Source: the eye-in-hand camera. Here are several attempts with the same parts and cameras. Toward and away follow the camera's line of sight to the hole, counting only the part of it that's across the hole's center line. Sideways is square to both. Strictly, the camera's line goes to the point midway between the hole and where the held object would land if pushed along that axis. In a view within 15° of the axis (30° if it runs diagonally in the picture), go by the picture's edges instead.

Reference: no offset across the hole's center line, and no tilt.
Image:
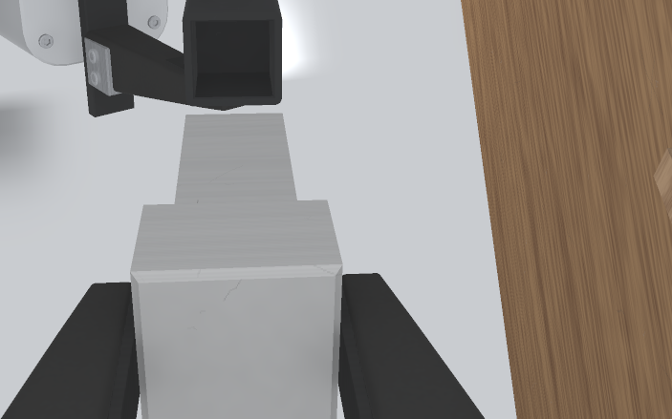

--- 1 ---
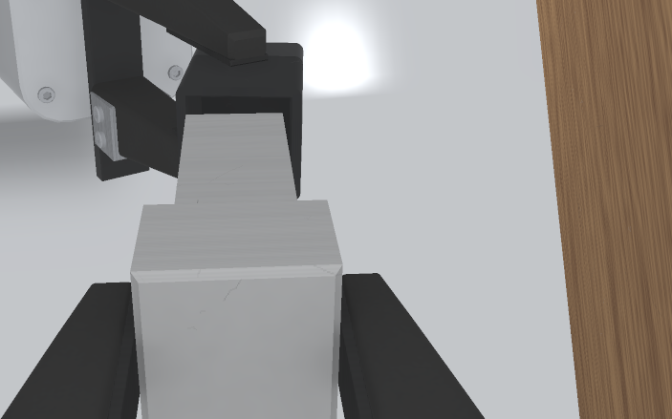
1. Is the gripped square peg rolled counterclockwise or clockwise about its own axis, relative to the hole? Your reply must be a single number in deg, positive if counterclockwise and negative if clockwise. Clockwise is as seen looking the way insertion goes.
0
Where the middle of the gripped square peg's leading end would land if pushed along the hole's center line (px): (240, 135)
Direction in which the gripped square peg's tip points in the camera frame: [-0.09, -0.39, 0.92]

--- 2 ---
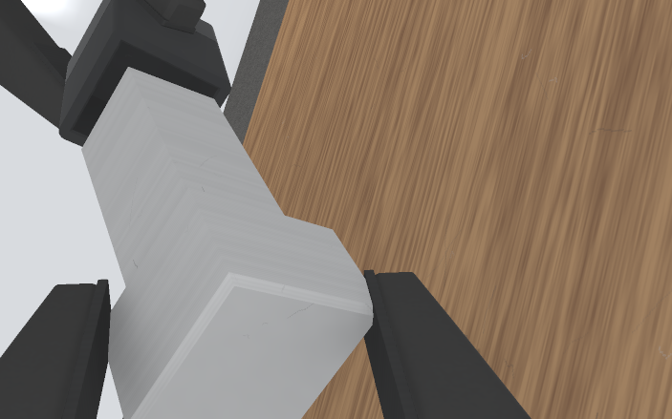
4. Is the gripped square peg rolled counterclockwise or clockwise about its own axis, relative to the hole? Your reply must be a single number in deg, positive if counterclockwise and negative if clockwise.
0
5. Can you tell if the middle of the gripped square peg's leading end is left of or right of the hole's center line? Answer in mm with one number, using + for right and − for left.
0.4
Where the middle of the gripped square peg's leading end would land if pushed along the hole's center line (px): (147, 100)
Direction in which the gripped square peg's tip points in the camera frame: [-0.39, -0.53, 0.75]

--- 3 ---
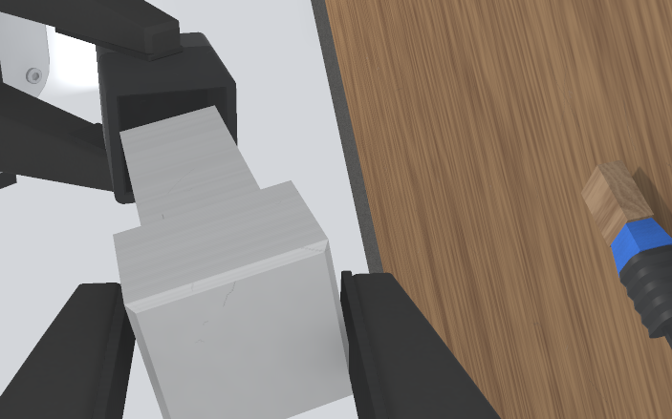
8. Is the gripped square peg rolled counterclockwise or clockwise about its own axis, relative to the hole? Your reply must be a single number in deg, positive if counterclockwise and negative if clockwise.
11
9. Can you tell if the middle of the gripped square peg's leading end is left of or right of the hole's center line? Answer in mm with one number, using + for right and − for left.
-0.5
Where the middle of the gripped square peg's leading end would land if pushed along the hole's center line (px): (172, 141)
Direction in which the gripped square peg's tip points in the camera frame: [-0.29, -0.38, 0.88]

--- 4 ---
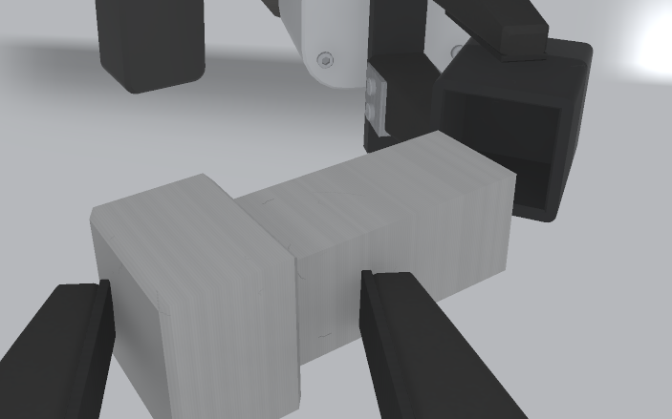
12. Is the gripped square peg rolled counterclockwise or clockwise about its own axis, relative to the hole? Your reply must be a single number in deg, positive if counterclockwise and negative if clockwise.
0
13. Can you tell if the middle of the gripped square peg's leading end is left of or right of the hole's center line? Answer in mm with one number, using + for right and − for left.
0.0
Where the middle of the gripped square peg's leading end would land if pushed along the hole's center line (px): (494, 151)
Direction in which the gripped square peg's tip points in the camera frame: [0.84, -0.26, 0.47]

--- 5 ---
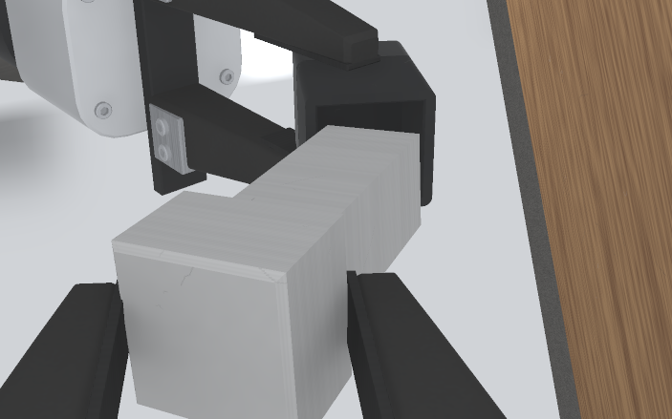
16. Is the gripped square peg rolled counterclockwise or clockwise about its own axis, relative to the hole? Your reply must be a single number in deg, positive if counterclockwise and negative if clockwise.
3
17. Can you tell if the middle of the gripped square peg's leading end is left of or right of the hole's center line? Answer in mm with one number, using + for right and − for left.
-0.9
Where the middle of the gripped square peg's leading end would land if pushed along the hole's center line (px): (367, 156)
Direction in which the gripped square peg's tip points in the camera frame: [0.44, -0.32, 0.84]

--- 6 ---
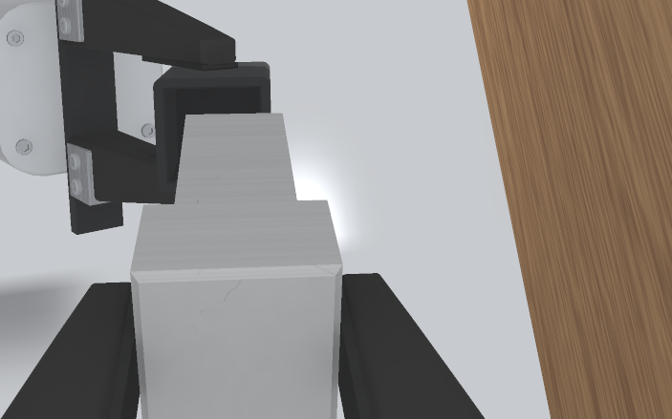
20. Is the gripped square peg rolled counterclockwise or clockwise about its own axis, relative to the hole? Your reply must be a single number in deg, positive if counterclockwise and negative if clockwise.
-1
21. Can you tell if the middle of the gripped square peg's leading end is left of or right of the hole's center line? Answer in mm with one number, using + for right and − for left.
5.7
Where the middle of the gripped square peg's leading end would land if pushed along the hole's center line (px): (239, 134)
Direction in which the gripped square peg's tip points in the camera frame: [-0.09, -0.39, 0.92]

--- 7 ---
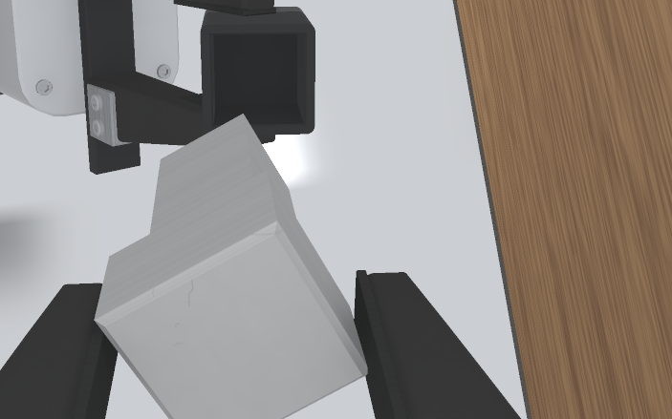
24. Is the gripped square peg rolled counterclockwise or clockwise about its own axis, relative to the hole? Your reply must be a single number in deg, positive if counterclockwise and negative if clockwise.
29
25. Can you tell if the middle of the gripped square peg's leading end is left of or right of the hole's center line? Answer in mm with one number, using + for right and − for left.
-7.6
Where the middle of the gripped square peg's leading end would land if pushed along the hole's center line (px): (226, 135)
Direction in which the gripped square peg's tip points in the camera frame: [-0.12, -0.32, 0.94]
